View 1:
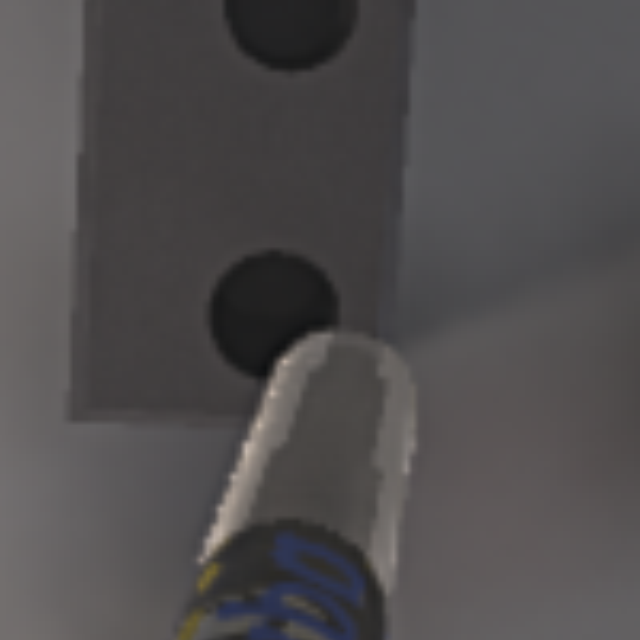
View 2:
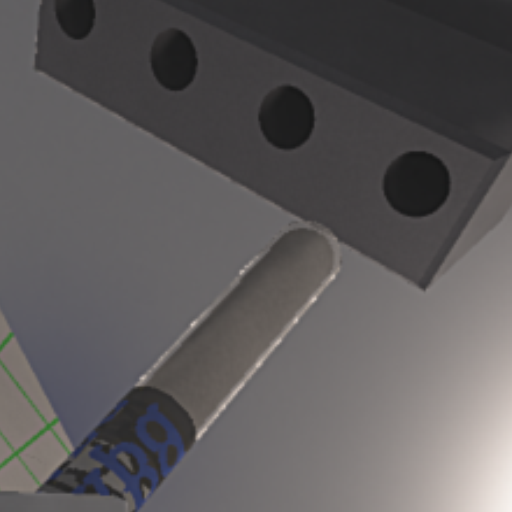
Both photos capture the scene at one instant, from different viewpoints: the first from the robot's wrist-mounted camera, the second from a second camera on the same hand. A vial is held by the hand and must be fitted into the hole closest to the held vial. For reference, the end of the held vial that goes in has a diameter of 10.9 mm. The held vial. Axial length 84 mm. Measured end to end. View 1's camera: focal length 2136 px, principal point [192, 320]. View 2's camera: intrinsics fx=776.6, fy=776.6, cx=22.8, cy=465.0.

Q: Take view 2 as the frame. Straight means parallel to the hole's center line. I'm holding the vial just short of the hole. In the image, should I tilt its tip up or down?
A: Down
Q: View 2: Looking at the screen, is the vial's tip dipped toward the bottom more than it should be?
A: No
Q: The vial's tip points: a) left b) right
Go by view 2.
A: a
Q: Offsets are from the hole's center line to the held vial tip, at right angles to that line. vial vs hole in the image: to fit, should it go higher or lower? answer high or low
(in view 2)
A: low
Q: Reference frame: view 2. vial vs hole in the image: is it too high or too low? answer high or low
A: high
